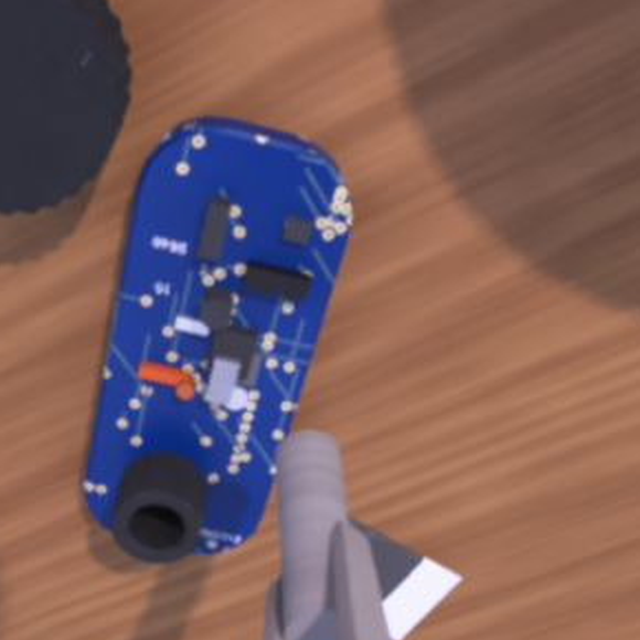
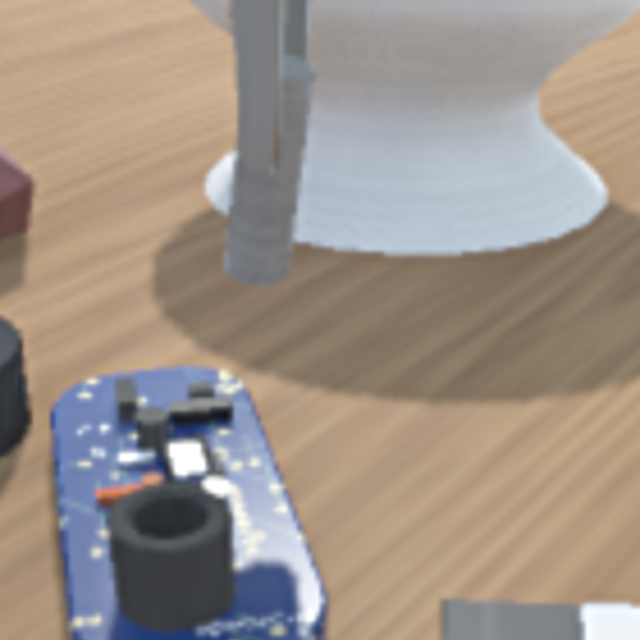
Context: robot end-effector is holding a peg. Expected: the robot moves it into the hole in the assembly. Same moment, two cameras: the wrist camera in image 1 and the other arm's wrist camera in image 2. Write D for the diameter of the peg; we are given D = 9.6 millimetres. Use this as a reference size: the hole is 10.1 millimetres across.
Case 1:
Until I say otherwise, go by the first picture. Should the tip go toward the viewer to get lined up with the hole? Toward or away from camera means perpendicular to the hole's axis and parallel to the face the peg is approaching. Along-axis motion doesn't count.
no
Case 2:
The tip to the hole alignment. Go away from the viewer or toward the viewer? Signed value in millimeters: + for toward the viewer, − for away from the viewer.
-30.5
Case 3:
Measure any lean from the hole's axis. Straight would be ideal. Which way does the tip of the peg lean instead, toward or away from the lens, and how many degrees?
Toward the lens, 11°
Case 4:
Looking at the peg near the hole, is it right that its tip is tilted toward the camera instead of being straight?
Yes
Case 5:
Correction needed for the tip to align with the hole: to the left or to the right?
left
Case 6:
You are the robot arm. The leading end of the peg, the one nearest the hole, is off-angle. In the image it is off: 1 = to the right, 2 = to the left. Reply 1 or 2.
2
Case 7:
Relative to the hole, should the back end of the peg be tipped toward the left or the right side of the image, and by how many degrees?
Toward the left side, 4 degrees
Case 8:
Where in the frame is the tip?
(307, 454)
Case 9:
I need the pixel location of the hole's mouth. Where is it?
(156, 529)
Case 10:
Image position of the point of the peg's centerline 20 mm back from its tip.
(316, 559)
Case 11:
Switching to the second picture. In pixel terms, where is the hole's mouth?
(168, 513)
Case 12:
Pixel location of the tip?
(256, 268)
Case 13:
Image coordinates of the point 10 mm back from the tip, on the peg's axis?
(263, 208)
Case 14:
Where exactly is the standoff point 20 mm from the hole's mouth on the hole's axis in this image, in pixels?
(157, 374)
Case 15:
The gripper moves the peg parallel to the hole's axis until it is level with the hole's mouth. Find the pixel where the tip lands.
(259, 379)
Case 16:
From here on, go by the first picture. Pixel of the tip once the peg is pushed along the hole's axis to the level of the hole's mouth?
(304, 391)
